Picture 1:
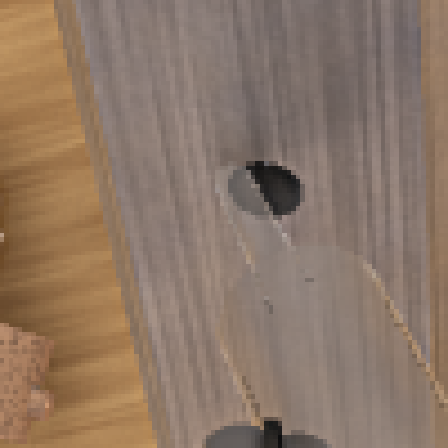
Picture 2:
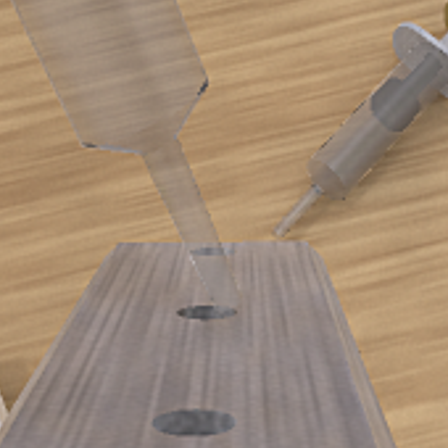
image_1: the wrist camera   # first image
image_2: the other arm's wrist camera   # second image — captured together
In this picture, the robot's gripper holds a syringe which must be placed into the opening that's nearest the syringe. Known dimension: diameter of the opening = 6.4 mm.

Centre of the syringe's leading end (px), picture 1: [233, 180]
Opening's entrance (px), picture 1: [266, 190]
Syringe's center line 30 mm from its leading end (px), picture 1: [341, 397]
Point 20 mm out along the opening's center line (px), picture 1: [239, 367]
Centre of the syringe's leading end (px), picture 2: [229, 303]
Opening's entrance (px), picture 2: [206, 312]
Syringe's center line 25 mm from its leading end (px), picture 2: [119, 57]
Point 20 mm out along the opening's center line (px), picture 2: [203, 104]
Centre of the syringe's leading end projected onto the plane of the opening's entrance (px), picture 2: [229, 317]
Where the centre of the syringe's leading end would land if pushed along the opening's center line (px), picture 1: [234, 168]
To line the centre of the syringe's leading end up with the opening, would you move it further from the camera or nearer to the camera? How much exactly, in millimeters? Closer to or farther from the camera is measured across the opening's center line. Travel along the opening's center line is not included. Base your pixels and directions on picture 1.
Further, 2 mm
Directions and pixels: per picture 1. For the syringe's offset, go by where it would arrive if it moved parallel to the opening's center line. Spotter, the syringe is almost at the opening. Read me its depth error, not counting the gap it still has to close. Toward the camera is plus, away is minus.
+2 mm
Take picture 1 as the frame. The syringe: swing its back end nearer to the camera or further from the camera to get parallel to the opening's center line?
Further
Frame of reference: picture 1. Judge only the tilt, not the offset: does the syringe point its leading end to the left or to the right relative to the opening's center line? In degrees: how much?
Left, 20°
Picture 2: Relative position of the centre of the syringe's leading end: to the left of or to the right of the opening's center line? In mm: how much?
Right, 2 mm
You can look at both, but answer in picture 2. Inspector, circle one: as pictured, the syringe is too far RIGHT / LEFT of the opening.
Right
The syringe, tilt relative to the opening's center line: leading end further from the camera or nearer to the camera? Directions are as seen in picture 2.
Further
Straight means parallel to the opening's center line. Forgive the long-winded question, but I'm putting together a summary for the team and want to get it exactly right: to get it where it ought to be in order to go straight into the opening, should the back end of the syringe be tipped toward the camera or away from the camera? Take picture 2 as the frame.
Away
